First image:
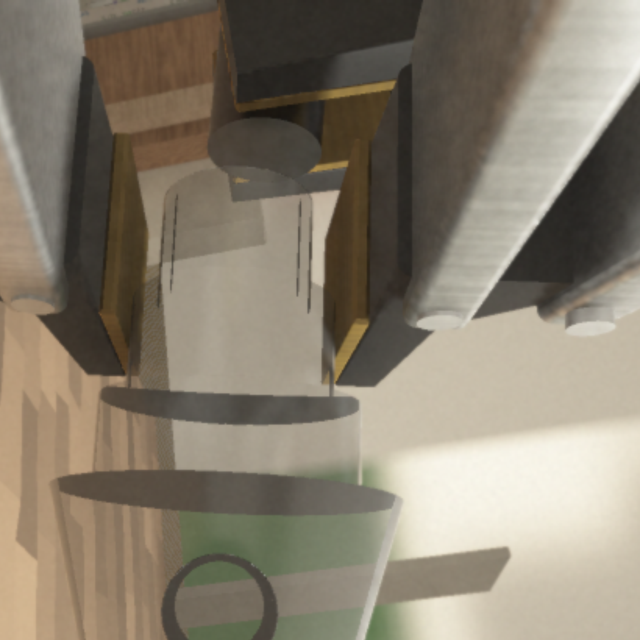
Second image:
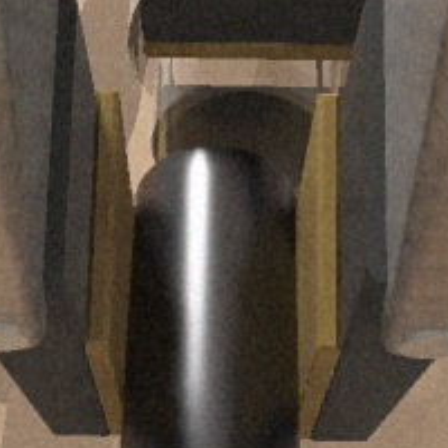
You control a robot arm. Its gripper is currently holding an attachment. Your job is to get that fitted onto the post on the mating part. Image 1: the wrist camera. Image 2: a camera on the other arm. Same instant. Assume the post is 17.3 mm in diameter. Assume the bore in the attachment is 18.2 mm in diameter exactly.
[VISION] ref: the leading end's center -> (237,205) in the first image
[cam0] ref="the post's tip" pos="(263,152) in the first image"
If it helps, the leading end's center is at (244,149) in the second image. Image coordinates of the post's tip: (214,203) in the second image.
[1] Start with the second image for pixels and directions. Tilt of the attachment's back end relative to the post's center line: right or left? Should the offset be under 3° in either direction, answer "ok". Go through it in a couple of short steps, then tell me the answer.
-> Leading end at (244,149)
10 mm back along its center line: (245,83)
If it were straight, that would be at (245,86)
The difference has a component of 0.3 px right
At about 8.42 px/mm, that's 0.3 / 8.42 = 0.0 mm
Its back end leans asin(0.0 / 10) = 0° that way
=> ok
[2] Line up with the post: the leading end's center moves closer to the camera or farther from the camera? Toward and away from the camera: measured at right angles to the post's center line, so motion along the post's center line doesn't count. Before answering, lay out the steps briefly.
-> The second image: leading end at (244,149), post at (214,203)
The first image: leading end at (237,205), post at (263,152)
Let g be the gap along the axis, d the offset away from the second image's camera, and s the offset to the right in the second image
s ≈ 3.2 mm
In the second image it looks 6.1 mm out along the axis: 0.75 g - 0.66 d + 0.01 s = 6.1
In the first image it looks -3.0 mm across the axis (right is positive): -1.0 d + 0.03 s = -3.0
Solving: g = 10.8 mm, d = 3.1 mm
=> Closer
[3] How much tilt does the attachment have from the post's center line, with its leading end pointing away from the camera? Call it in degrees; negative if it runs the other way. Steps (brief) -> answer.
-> Leading end at (244,149)
10 mm back along its center line: (245,83)
If it were straight, that would be at (245,86)
The difference has a component of 3.2 px closer to the camera
At about 6.57 px/mm, that's 3.2 / 6.57 = 0.5 mm
Its back end leans asin(0.5 / 10) = 3° that way, so its leading end points farther from the camera
=> +3
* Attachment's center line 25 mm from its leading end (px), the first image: (230,371)
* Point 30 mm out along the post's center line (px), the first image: (246,341)
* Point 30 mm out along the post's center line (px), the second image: (219,10)
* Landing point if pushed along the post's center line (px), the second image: (244,223)
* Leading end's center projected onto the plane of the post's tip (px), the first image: (244,138)
